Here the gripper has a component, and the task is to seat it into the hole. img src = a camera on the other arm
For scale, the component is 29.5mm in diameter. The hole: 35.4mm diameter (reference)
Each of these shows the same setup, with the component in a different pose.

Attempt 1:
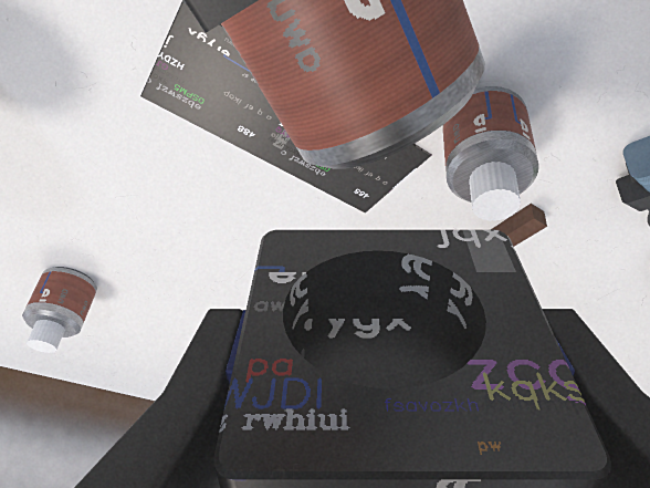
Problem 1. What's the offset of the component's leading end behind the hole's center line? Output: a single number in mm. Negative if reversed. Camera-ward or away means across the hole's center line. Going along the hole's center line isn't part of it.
7.3
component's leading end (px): [393, 118]

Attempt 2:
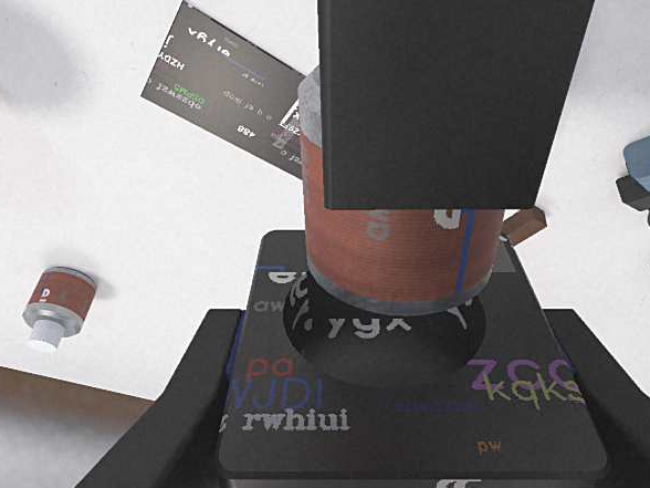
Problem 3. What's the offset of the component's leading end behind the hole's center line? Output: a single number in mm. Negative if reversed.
-0.1
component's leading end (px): [397, 263]

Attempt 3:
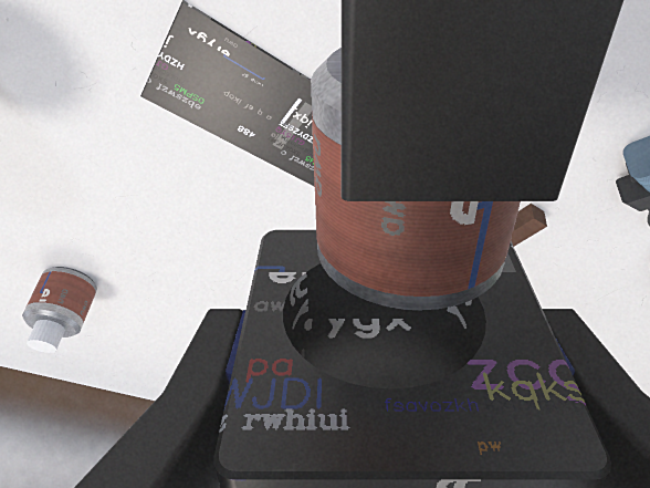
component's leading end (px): [408, 255]

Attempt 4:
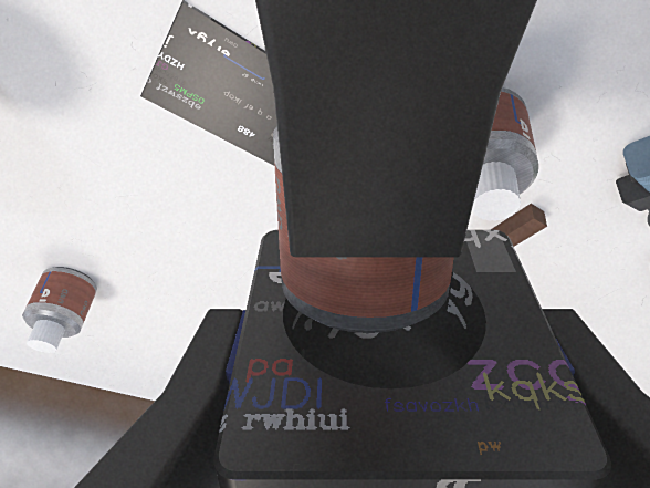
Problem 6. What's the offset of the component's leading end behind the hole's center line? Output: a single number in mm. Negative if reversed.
3.3
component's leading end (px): [364, 289]

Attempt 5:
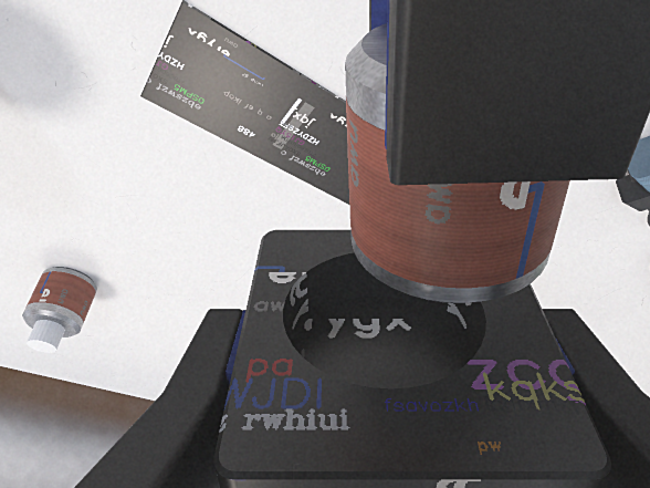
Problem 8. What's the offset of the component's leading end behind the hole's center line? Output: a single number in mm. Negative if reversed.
-0.8
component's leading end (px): [446, 246]

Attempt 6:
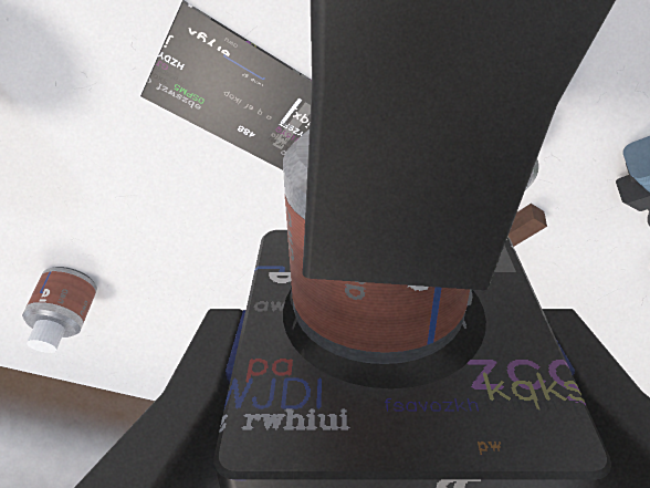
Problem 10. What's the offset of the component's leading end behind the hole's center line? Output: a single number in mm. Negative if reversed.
-0.1
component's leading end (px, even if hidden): [378, 308]

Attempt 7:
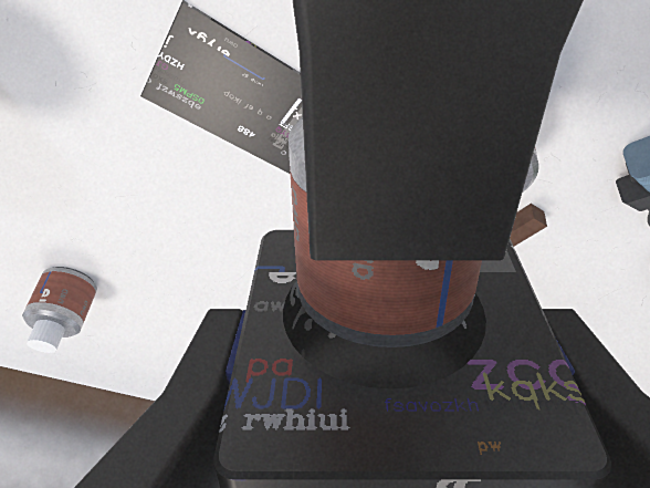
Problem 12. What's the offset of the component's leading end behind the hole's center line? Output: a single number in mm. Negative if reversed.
0.0
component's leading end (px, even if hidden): [384, 292]
